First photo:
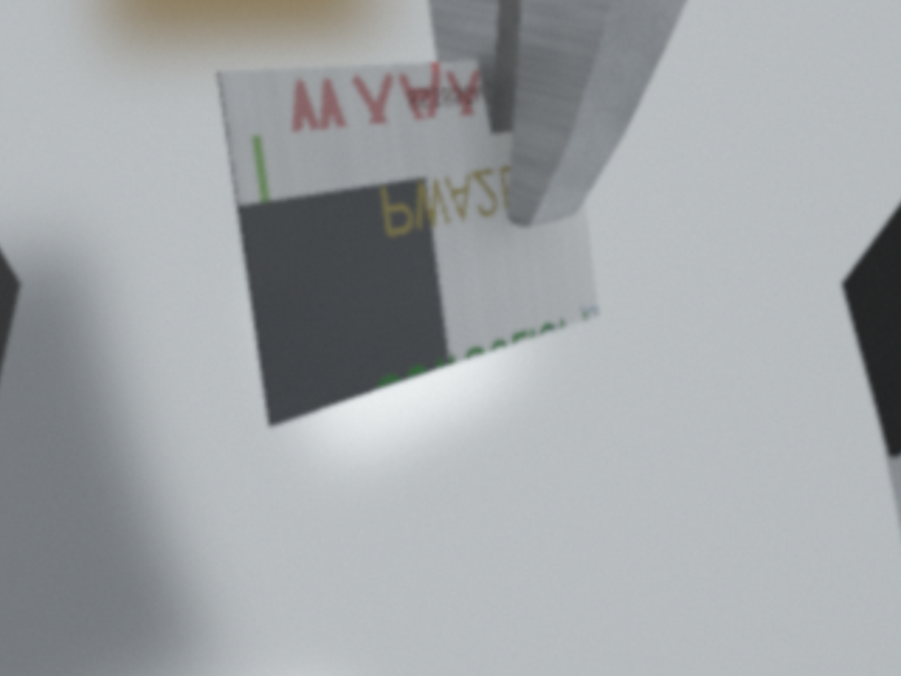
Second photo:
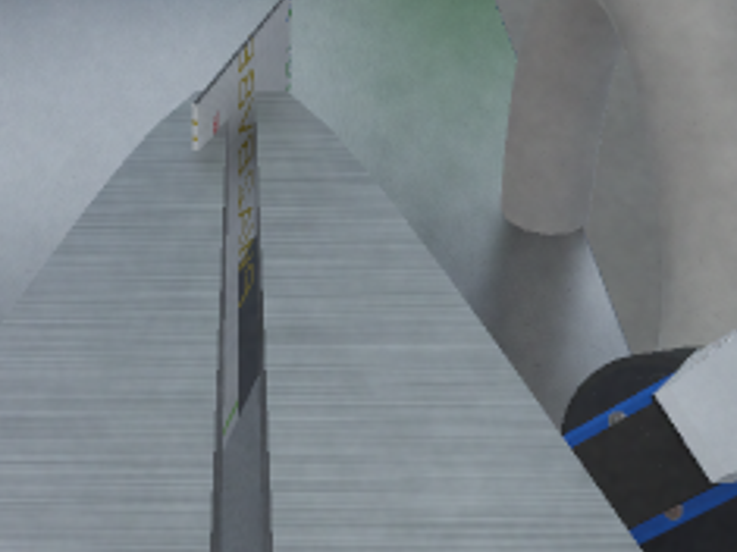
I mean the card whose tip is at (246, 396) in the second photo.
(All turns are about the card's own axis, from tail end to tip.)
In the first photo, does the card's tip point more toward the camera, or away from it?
Toward
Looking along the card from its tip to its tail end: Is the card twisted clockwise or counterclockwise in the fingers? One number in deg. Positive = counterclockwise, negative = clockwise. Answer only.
19.0
